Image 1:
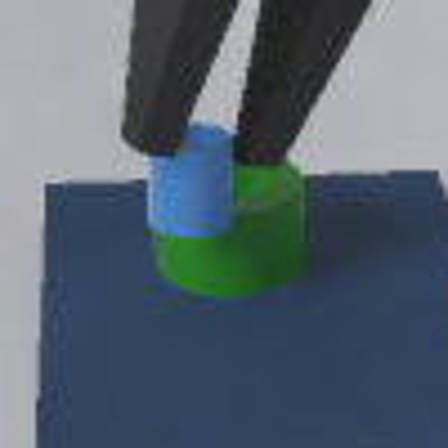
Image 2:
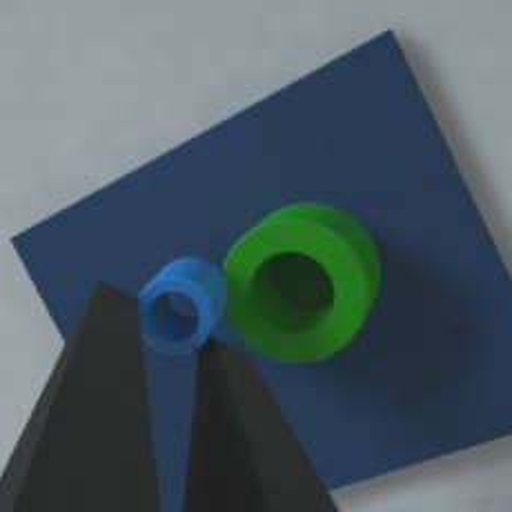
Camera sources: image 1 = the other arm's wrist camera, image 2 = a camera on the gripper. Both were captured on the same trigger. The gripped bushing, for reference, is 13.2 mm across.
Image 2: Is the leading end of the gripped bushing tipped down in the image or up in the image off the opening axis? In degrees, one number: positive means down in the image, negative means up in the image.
+2
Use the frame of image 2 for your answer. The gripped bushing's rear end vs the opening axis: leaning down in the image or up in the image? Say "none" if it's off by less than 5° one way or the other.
none
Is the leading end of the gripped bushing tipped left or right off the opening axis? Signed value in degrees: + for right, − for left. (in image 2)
-8
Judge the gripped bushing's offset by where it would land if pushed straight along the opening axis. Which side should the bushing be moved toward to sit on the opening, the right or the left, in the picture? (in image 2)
right
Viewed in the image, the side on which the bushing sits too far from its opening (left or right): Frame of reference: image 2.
Left
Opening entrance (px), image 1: [228, 178]
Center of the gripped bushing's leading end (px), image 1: [190, 221]
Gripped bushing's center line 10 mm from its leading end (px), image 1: [190, 163]
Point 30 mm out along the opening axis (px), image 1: [225, 14]
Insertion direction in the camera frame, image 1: [-0.06, 0.84, 0.53]
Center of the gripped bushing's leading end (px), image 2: [190, 293]
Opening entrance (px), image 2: [291, 293]
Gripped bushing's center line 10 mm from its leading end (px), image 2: [179, 308]
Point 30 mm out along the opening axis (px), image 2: [246, 349]
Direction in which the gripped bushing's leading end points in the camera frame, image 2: [0.24, -0.26, 0.94]
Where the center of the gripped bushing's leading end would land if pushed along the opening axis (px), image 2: [192, 291]
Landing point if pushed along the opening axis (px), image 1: [190, 227]
